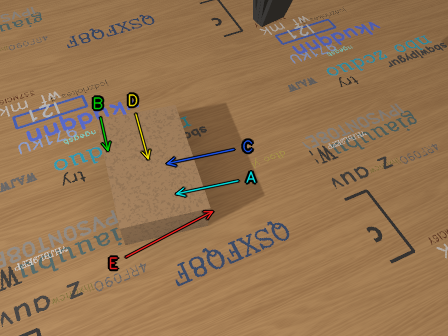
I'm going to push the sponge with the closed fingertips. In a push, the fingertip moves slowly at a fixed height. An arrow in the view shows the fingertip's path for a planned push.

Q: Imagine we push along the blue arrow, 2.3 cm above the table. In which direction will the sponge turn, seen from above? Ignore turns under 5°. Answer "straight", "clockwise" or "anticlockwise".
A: straight
